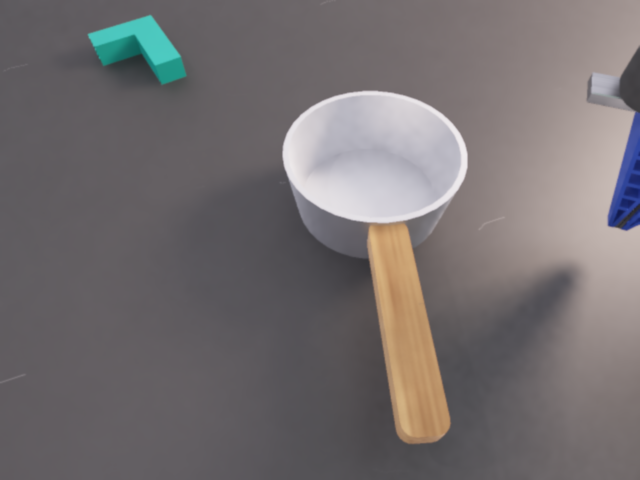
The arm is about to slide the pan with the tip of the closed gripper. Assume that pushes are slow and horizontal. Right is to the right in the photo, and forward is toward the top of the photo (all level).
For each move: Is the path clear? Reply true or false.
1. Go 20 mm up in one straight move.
true
